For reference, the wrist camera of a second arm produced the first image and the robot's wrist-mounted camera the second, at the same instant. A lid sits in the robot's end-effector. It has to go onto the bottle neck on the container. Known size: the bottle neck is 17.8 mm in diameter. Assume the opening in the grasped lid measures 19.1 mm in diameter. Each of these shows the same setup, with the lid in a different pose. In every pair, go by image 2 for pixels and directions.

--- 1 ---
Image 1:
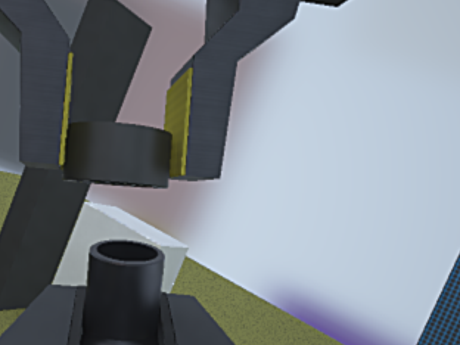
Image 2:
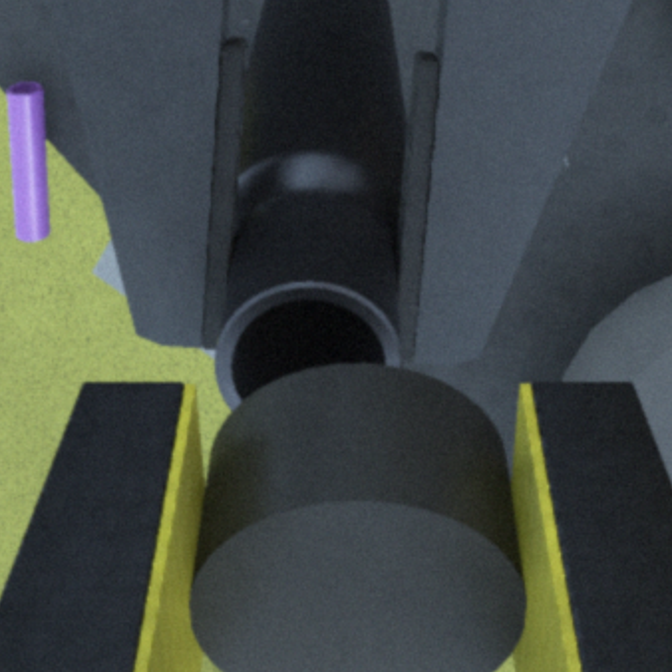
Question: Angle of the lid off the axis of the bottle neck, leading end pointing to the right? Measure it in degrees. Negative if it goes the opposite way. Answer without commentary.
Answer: 0.5
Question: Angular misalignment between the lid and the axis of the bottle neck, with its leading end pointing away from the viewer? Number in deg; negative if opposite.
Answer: -12.0
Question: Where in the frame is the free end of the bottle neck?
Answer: (308, 368)
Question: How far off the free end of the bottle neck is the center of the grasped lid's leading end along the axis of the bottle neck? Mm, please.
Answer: 15.8 mm

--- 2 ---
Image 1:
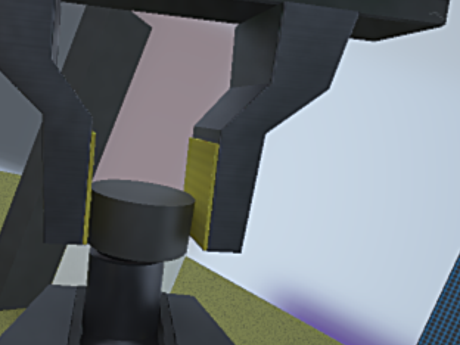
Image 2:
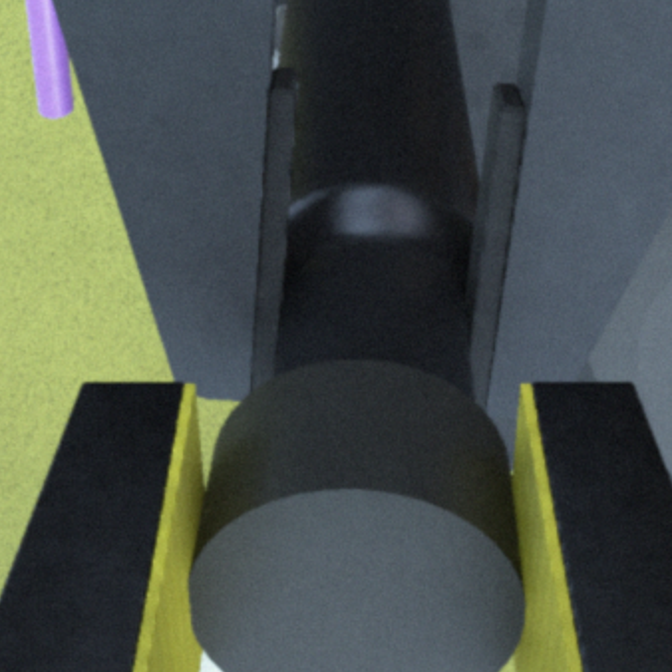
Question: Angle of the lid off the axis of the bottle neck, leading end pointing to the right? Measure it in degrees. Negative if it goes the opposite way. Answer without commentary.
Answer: 2.1
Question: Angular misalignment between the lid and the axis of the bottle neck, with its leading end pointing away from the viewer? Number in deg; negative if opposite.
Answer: 1.3
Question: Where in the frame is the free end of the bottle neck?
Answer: (375, 465)
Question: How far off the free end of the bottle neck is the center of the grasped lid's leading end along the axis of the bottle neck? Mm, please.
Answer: 2.9 mm
